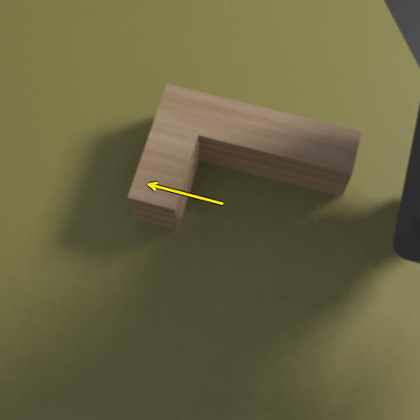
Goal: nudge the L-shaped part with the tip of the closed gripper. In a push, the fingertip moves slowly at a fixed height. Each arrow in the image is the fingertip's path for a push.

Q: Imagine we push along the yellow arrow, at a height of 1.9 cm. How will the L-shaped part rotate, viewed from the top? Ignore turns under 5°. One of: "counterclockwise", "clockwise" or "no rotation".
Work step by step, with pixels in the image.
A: The push goes from (222, 203) to (149, 184).
In the image, it goes mostly left.
The center of mass is at (230, 151).
The push's line passes below the center of mass.
Pushing left, below the center of mass, turns it clockwise.
Answer: clockwise
